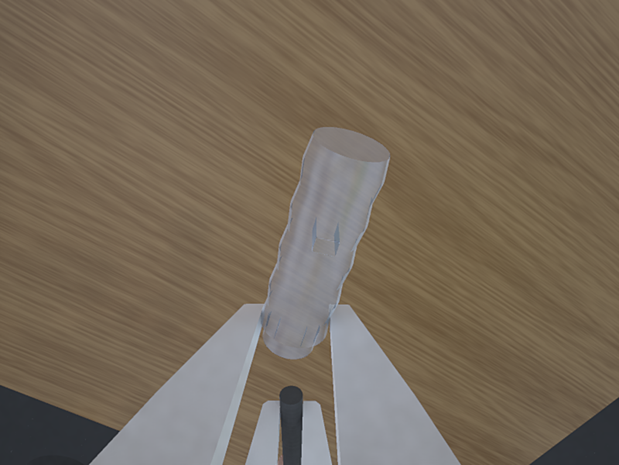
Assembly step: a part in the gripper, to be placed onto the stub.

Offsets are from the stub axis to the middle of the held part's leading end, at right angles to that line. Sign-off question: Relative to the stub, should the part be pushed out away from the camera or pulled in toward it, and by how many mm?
Out away from the camera, 3 mm
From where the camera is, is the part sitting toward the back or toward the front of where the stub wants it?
front
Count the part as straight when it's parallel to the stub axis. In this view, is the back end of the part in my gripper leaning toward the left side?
No
